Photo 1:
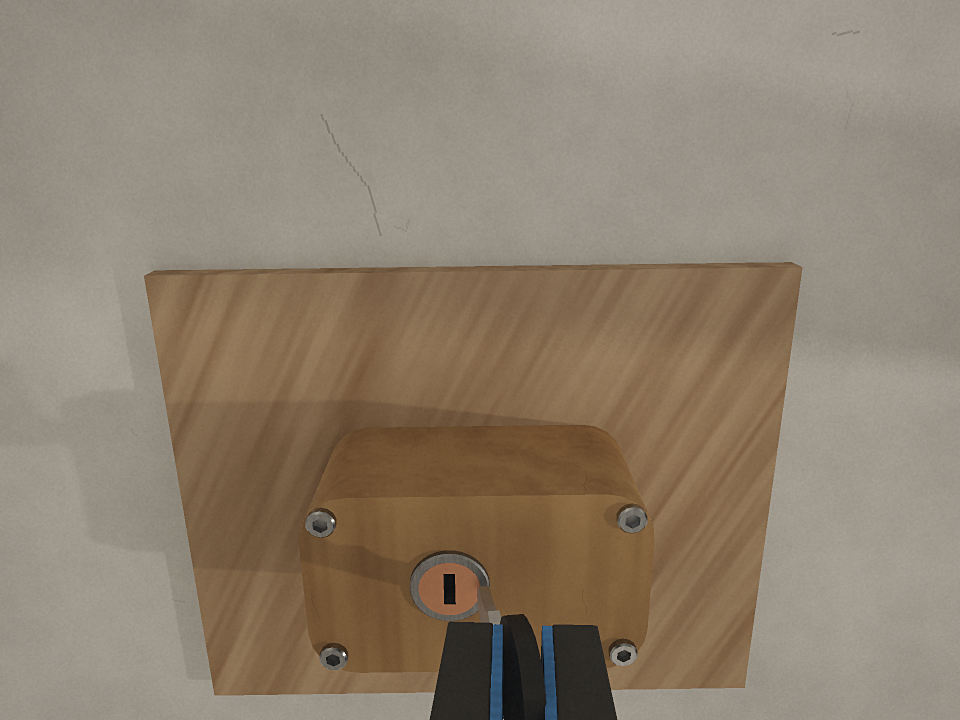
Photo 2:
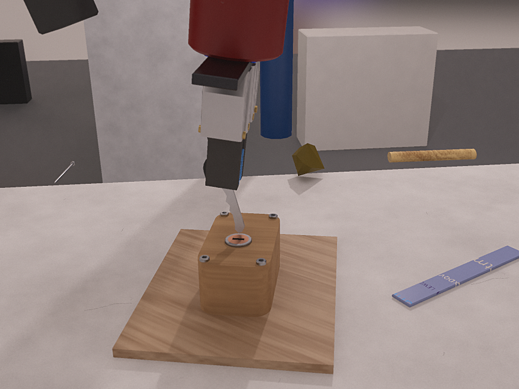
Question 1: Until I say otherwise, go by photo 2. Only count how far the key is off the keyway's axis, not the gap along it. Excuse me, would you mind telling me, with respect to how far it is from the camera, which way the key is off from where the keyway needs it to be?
Too far from the camera
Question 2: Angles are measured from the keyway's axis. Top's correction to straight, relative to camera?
11° toward the camera.
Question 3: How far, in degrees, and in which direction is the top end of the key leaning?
16° to the left
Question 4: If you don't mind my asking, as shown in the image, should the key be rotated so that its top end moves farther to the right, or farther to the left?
Its top end should move 16° farther to the right.
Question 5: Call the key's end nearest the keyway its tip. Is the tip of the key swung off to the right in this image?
Yes.
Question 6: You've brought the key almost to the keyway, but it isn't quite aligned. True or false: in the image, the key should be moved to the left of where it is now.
True
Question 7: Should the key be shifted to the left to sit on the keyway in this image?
Yes
